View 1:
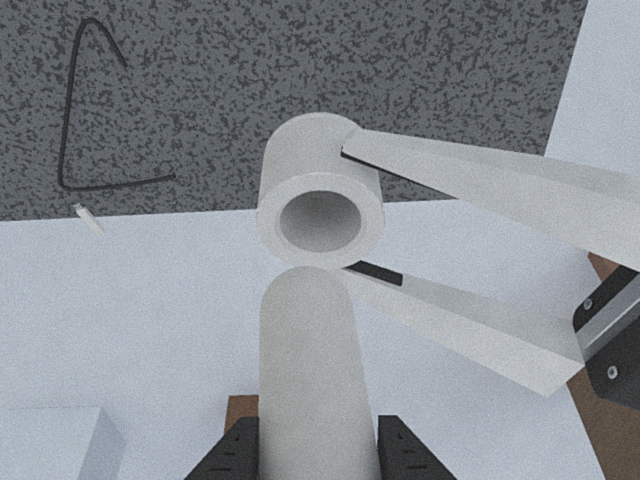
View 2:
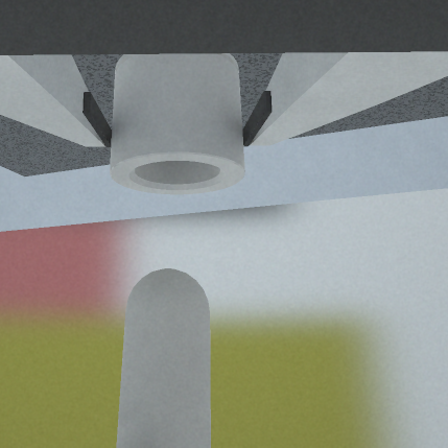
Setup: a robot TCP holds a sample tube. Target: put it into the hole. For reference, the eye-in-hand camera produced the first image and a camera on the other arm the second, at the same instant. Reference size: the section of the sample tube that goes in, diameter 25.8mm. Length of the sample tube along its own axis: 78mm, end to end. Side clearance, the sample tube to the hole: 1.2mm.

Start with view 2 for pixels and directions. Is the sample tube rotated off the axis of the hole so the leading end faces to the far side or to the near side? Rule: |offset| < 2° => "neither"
Far side
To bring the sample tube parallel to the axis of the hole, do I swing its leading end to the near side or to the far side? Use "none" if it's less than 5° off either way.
none
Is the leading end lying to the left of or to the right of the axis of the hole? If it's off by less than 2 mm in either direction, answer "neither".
Left
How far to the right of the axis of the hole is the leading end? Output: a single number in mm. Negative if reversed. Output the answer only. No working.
-2.7
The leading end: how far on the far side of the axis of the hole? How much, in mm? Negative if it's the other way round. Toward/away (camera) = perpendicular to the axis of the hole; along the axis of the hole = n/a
6.4
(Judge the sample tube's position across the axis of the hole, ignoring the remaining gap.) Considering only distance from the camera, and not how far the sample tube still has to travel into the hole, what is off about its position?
It is too far from the camera
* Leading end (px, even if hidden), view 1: (303, 279)
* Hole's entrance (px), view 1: (320, 226)
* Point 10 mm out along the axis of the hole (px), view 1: (320, 246)
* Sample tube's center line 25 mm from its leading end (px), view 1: (309, 349)
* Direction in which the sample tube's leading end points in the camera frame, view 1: [-0.08, -0.67, 0.74]
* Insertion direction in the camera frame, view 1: [-0.01, -0.67, 0.74]
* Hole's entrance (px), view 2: (177, 176)
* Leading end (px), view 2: (169, 270)
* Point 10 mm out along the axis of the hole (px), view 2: (177, 206)
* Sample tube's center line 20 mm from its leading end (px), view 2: (167, 338)
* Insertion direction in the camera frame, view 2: [0.00, -0.92, 0.39]
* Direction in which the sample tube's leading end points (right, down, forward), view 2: [0.03, -0.89, 0.45]
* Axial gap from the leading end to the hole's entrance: 28.9 mm
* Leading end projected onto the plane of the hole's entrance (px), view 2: (169, 182)
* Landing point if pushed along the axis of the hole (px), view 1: (304, 216)
